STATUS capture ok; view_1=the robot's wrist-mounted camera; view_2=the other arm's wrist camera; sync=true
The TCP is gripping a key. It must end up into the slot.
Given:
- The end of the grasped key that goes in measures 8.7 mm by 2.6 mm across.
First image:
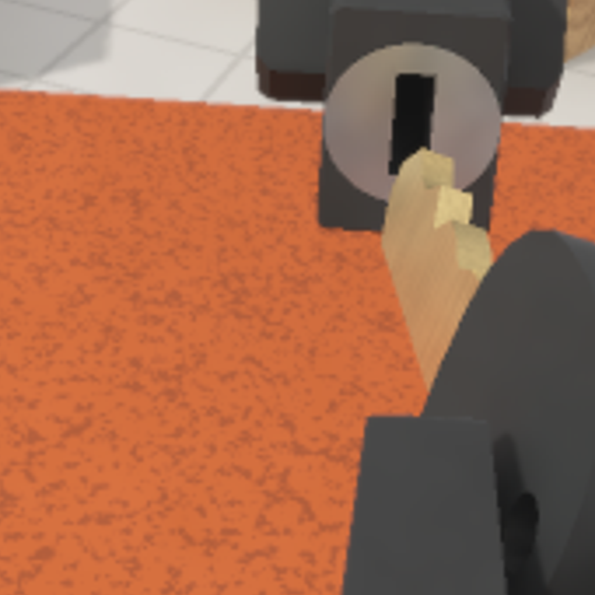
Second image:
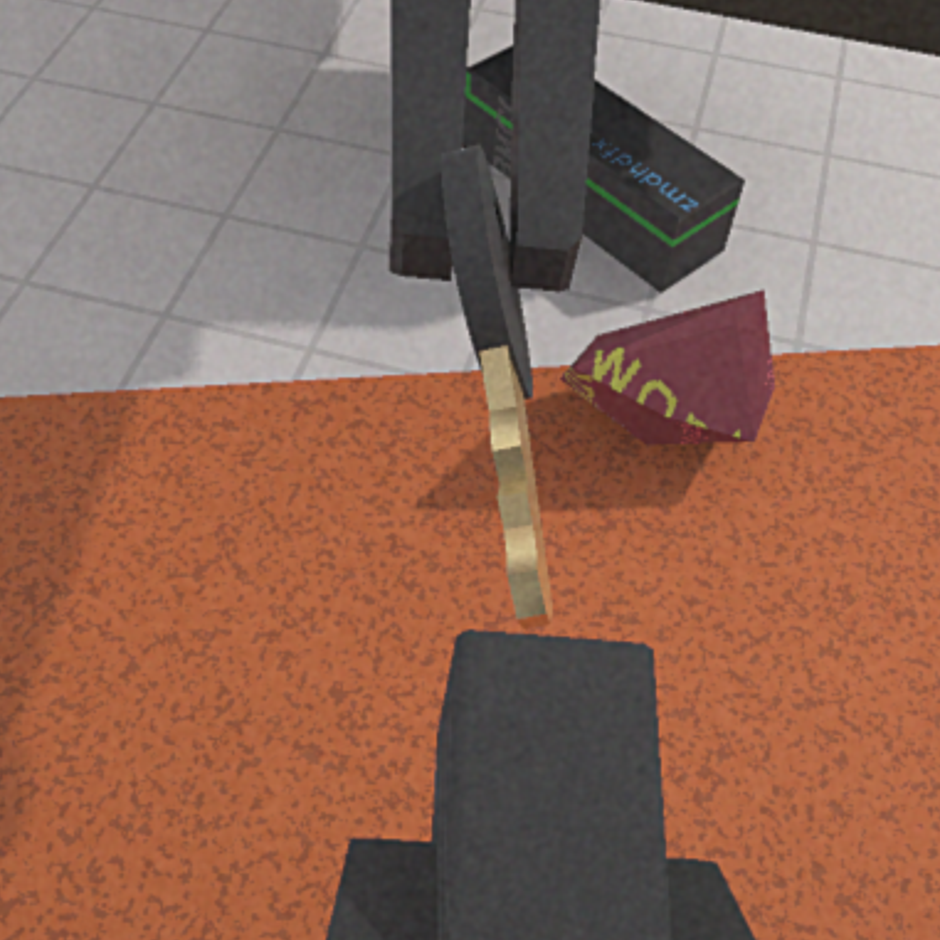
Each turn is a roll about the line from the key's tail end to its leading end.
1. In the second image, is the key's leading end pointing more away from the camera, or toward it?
toward

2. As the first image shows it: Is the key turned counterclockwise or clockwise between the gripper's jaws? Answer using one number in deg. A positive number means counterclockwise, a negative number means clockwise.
-18

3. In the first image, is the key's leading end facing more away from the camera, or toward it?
away

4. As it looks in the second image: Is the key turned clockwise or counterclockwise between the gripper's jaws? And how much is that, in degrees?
counterclockwise, 18°
